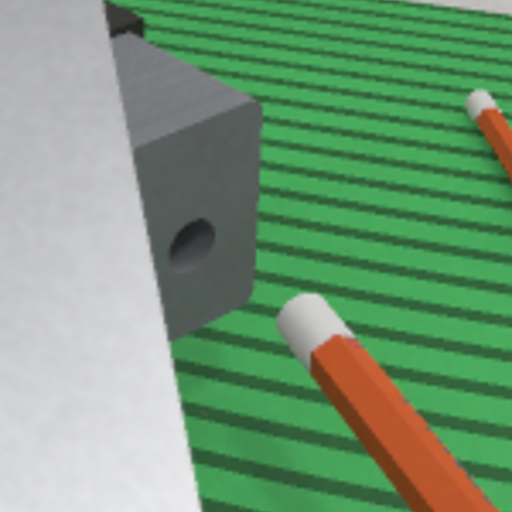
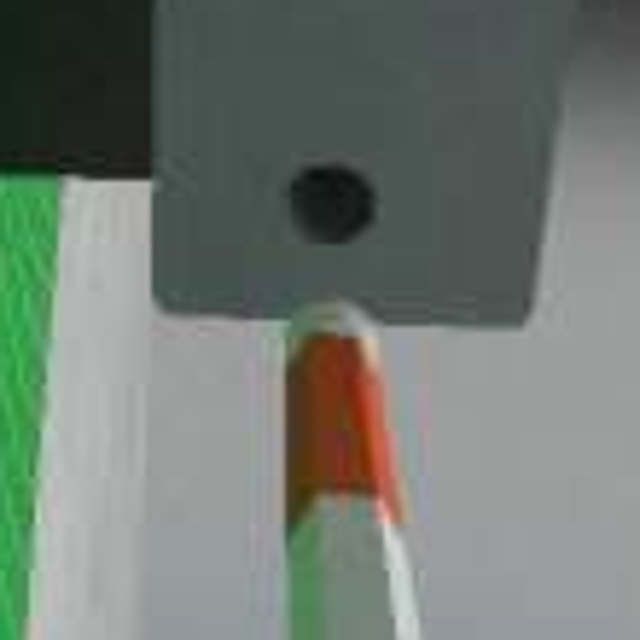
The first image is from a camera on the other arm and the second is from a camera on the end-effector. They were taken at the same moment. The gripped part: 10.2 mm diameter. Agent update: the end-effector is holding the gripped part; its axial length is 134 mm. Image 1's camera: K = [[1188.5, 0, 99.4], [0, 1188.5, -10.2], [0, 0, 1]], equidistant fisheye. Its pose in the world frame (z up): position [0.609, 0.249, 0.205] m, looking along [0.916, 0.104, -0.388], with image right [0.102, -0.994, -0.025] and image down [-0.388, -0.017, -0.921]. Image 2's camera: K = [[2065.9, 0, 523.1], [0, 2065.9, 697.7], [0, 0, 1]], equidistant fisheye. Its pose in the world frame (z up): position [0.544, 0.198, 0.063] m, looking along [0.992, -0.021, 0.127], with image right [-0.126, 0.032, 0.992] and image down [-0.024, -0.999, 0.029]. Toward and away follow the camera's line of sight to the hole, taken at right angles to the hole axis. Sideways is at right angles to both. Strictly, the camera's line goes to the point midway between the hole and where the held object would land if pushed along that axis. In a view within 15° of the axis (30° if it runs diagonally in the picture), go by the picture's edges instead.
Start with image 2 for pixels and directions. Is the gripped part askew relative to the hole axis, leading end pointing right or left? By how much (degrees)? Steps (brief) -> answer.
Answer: Leading end at [328, 339]
50 mm back along its center line: [340, 483]
If it were straight, that would be at [328, 627]
The difference has a component of 12.2 px right
At about 10.62 px/mm, that's 12.2 / 10.62 = 1.1 mm
Its back end leans asin(1.1 / 50) = 1° that way, so its leading end points left
Answer: Left, 1°

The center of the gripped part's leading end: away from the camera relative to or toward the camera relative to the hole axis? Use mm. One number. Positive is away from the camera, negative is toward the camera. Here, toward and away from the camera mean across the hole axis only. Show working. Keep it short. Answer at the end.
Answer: Image 2: leading end at [328, 339], hole at [329, 205]
Image 1: leading end at [299, 313], hole at [191, 246]
Let g be the gap along the axis, d the offset away from image 2's camera, and s the offset to the right in image 2
s ≈ 0.1 mm
In image 2 it looks 15.4 mm out along the axis: 0.5 g + 0.87 d = 15.4
In image 1 it looks 23.1 mm out along the axis: 0.78 g + 0.4 d - 0.48 s = 23.1
Solving: g = 29.2 mm, d = 0.9 mm
Answer: +0.9

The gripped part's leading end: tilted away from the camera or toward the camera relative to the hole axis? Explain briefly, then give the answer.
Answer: If it were straight, the gripped part would be seen about 34° from end-on
It's seen about 16° from end-on
Its back end leans 34 - 16 = 18° toward the camera, so its leading end points away from the camera
Answer: Away
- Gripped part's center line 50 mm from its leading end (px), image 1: [441, 494]
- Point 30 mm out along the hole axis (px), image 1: [298, 318]
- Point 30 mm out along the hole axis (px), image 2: [328, 335]
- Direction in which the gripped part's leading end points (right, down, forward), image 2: [-0.11, -0.43, 0.90]
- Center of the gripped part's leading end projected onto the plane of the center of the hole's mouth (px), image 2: [329, 213]
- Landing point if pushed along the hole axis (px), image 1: [196, 243]

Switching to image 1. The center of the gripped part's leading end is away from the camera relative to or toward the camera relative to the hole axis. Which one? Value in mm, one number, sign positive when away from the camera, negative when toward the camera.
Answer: +0.7

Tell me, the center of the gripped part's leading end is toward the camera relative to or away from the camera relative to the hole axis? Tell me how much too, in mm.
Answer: Away, 0.7 mm
